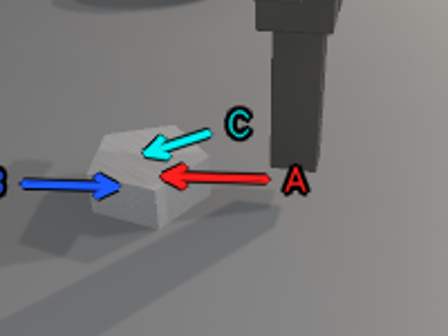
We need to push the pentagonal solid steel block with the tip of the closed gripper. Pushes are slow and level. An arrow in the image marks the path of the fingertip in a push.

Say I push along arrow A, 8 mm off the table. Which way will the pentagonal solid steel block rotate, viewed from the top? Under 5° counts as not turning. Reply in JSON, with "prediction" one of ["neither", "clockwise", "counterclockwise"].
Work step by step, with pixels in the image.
The push goes from (265, 179) to (165, 176).
In the image, it goes mostly left.
The center of mass is at (148, 173).
The push's line passes through the center of mass.
Pushing left, through the center of mass, slides it with almost no turn.
Answer: {"prediction": "neither"}
